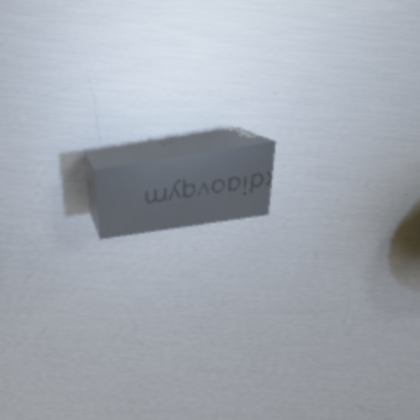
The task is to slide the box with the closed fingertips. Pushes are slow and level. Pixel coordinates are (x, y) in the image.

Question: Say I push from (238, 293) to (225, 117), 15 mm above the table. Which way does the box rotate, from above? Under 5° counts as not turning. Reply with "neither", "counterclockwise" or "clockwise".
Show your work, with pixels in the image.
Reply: In the image, it goes mostly up.
The center of mass is at (170, 181). Projected to the push's height, it's at (167, 178).
The push's line passes right of the center of mass.
Pushing up, right of the center of mass, turns it counterclockwise.
Answer: counterclockwise
